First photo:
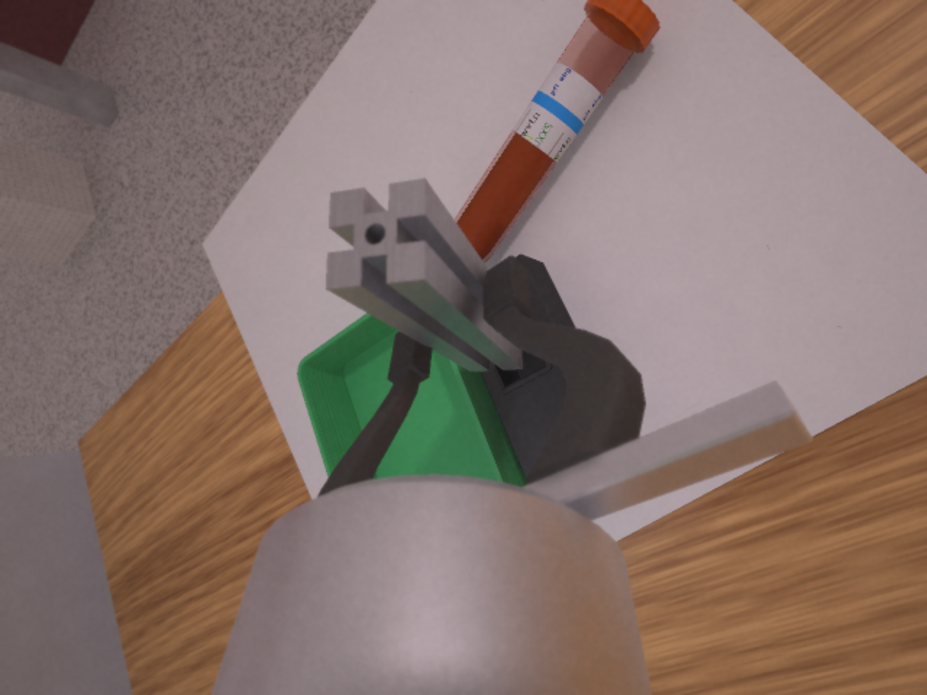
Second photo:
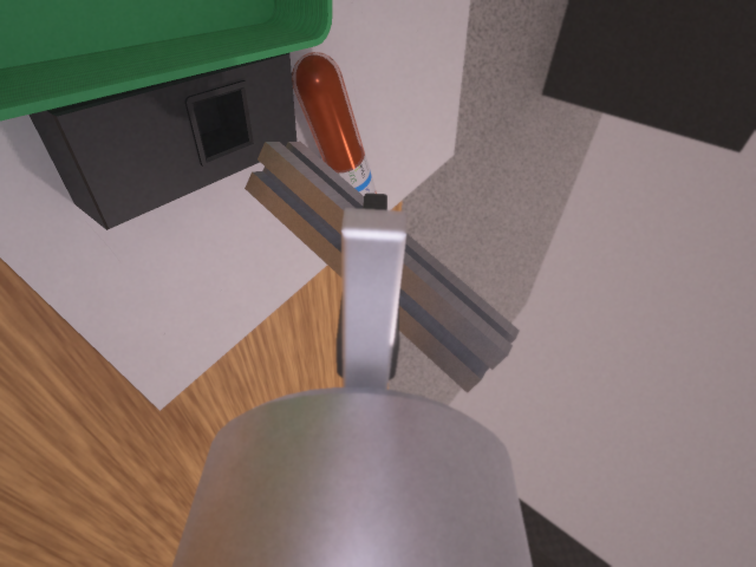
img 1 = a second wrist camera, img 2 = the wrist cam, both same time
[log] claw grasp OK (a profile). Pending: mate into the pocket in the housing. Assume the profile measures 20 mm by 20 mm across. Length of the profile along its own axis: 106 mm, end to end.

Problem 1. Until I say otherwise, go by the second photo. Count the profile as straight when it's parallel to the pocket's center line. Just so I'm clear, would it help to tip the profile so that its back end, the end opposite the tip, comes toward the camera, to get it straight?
Yes
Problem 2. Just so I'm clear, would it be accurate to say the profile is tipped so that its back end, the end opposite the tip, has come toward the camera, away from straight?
No
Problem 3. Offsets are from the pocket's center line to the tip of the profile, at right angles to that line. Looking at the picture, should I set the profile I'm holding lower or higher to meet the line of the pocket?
higher
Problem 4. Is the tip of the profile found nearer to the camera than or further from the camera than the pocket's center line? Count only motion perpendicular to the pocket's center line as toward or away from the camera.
further
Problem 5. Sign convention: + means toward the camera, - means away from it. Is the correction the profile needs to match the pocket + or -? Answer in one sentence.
The correction is +.
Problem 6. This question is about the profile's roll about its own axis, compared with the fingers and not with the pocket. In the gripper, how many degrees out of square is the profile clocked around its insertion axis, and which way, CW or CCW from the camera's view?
22.1° CW
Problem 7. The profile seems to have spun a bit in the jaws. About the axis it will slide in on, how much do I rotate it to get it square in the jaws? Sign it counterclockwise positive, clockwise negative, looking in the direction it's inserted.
22.1°
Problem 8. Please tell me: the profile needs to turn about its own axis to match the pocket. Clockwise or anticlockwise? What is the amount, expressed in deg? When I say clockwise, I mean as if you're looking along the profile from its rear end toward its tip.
anticlockwise, 22.3°
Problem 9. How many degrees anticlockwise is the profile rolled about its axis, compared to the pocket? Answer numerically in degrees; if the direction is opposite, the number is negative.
-22.3
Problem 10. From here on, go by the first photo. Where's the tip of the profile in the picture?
(495, 344)
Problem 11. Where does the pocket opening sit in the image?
(512, 354)
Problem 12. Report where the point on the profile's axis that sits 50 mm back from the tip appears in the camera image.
(458, 310)
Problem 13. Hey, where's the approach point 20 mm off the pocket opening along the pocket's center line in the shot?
(489, 353)
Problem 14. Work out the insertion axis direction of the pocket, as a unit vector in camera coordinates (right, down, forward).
[0.54, 0.03, 0.84]
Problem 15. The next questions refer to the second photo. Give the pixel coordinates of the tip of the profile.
(273, 164)
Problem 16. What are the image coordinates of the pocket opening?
(225, 125)
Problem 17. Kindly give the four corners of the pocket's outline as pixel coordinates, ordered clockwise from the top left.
(195, 105), (242, 90), (251, 142), (208, 159)
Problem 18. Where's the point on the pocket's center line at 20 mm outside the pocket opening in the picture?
(259, 141)
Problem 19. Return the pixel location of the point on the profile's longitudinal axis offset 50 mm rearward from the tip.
(370, 251)
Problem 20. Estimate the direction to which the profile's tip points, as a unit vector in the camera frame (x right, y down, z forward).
[-0.73, -0.66, 0.17]
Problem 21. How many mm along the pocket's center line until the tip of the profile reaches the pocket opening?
26.1 mm
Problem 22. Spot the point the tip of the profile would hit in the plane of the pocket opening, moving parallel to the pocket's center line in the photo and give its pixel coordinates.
(229, 142)
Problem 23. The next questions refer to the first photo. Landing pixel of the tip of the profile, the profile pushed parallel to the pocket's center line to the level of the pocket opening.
(526, 346)
